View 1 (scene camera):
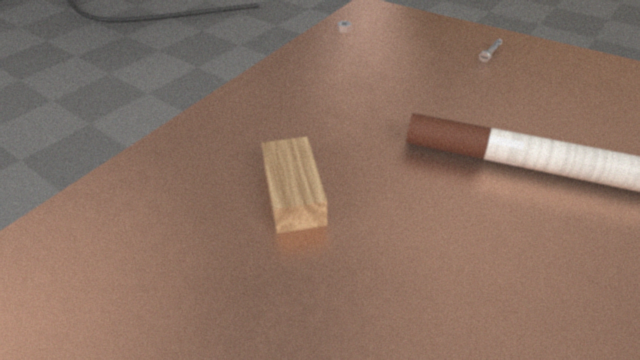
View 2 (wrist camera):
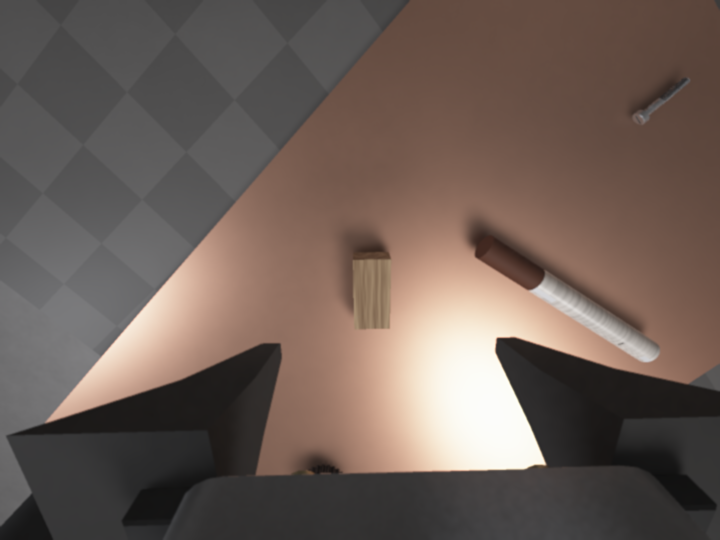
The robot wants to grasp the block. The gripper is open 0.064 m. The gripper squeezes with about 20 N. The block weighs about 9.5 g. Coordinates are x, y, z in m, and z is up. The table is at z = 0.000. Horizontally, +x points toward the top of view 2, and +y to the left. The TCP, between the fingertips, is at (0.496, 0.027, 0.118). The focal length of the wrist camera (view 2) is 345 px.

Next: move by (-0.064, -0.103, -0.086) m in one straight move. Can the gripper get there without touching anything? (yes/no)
yes

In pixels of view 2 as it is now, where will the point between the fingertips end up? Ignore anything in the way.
(544, 362)

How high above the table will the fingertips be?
0.032 m

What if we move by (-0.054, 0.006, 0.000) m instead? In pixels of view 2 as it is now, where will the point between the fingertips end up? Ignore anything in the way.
(367, 481)

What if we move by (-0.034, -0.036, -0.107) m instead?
(429, 301)

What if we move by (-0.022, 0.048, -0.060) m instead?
(276, 320)

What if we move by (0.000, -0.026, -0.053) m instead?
(437, 282)
